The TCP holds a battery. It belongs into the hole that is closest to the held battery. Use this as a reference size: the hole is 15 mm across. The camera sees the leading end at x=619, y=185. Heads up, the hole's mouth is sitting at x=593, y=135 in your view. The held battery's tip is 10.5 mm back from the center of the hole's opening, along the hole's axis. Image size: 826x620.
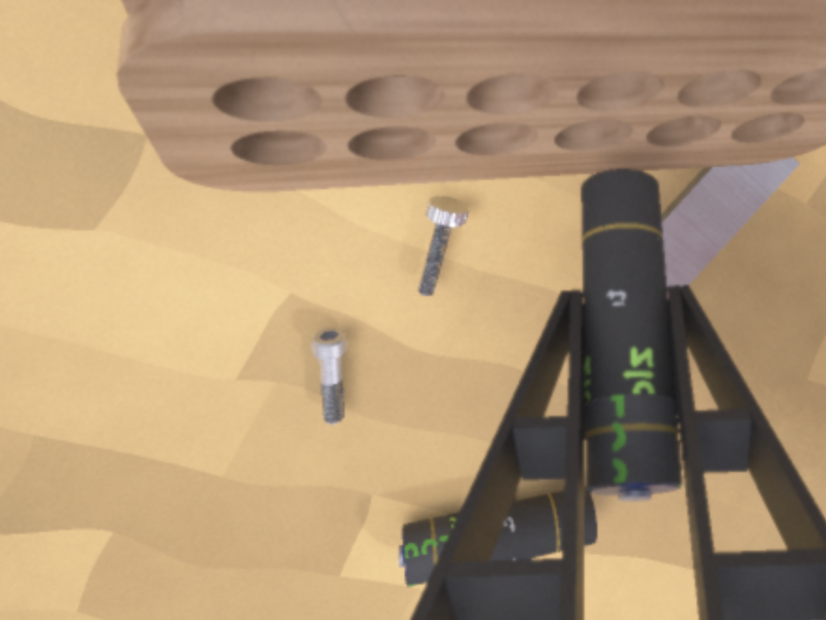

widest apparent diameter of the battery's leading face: 78 px
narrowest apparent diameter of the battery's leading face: 34 px
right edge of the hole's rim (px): x=632, y=129
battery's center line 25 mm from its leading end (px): x=626, y=322
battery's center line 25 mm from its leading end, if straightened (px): x=643, y=324

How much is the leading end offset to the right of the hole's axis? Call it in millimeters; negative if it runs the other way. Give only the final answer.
3

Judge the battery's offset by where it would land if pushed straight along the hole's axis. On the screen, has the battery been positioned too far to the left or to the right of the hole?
It has been positioned too far to the right.

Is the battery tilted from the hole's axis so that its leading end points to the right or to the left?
right

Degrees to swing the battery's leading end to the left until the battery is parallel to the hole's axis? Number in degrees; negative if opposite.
6.4

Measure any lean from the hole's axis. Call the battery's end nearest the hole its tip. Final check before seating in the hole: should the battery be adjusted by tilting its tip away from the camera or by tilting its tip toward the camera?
It should be adjusted by tilting its tip 7.9° toward the camera.

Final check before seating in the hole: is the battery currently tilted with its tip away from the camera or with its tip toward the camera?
It is tilted with its tip 7.9° away from the camera.
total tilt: 10.2°
